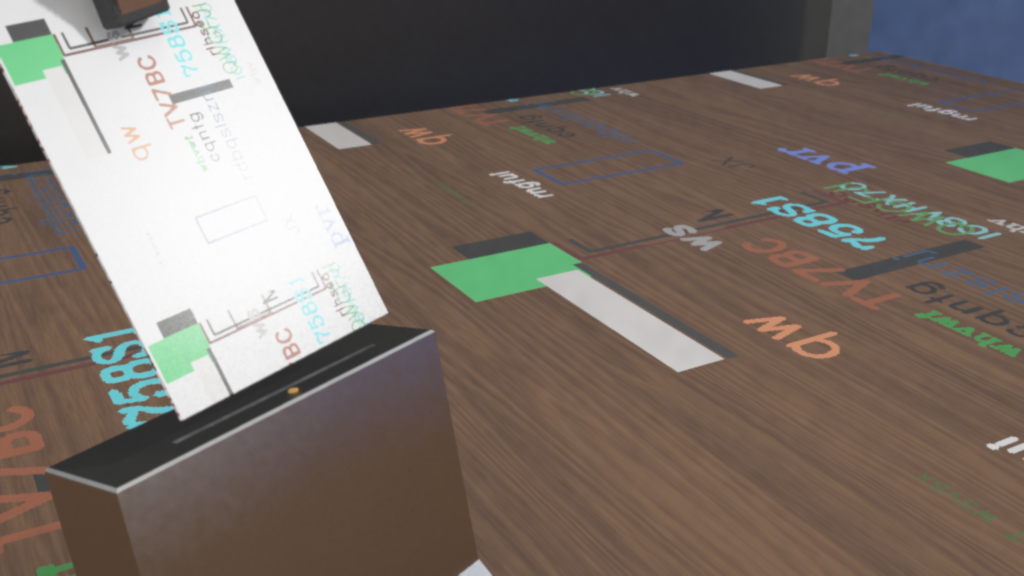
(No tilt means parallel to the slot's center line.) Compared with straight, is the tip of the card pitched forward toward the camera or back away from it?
The tip is pitched forward toward the camera.

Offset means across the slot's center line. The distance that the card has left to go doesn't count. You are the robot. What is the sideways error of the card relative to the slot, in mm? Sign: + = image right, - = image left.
+3 mm

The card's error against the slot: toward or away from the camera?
Toward

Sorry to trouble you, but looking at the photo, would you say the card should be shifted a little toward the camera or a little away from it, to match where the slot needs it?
away

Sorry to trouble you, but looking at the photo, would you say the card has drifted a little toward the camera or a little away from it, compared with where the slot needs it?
toward

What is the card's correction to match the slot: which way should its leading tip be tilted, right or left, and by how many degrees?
Left, 13 degrees
